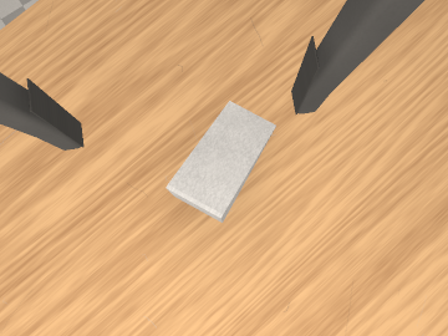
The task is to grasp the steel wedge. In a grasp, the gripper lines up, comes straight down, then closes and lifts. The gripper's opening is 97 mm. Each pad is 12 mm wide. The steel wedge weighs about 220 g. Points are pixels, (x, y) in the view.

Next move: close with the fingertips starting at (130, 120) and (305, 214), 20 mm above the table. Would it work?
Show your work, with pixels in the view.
Way in: clear.
The fingers overlap it by 2 mm from their tips.
Width at the pads: 28 mm
Once gripped, the pads press on it head-on.
Weight: about 220 g
Center of mass: (218, 170), 4 mm horizontally from the middle of where it's gripped
The pads can hold that.
Answer: Yes.
